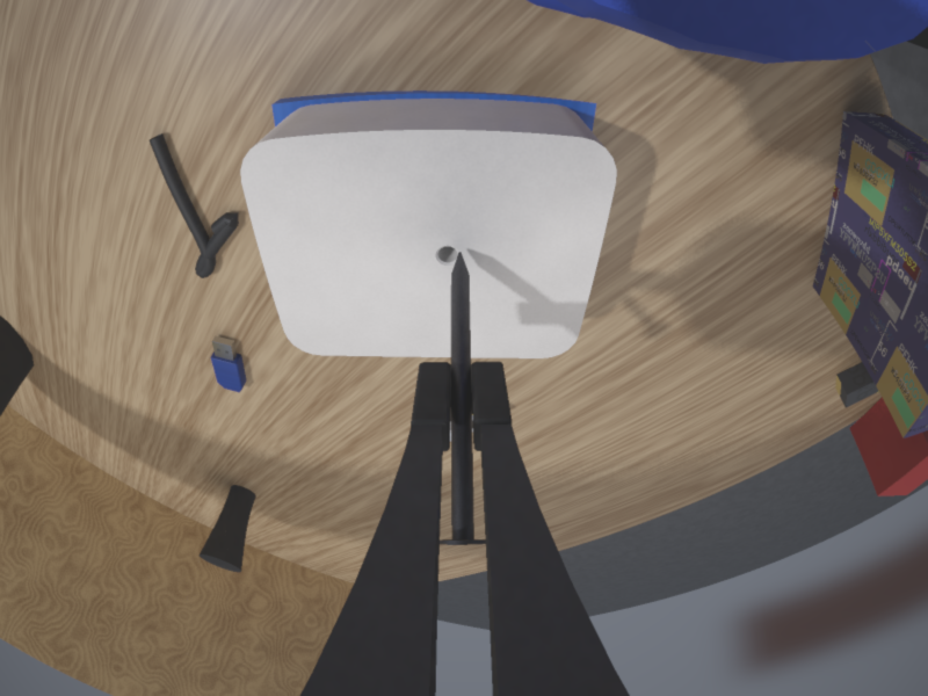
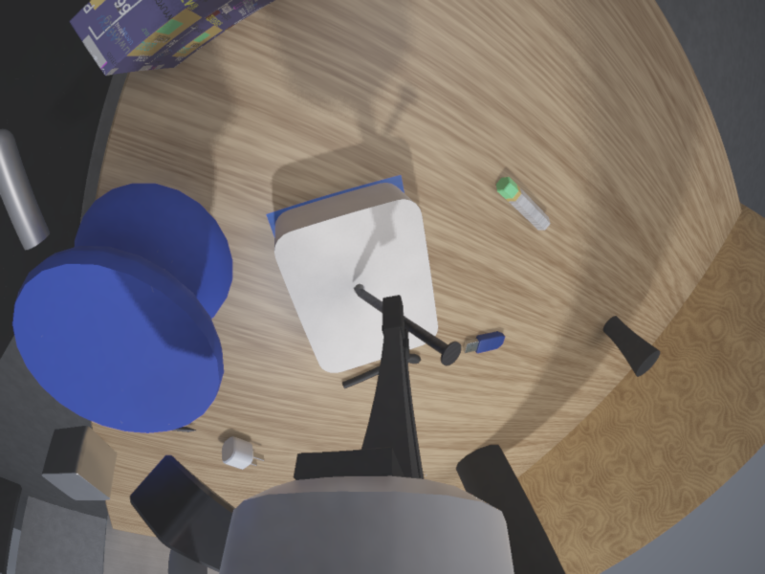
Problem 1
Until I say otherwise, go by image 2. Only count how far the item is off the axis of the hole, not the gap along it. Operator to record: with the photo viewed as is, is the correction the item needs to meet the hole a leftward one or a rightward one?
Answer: Rightward
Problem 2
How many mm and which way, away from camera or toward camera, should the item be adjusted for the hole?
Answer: 4 mm away from the camera.
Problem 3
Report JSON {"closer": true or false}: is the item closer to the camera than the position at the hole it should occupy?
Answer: {"closer": true}
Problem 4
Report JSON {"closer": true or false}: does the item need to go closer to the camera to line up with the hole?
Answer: {"closer": false}
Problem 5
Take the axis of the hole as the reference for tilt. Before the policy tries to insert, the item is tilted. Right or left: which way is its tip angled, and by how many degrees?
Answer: Left, 21 degrees
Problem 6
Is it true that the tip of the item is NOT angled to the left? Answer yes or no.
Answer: no
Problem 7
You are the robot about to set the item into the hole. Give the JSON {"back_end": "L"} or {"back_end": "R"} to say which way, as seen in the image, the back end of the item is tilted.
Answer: {"back_end": "R"}
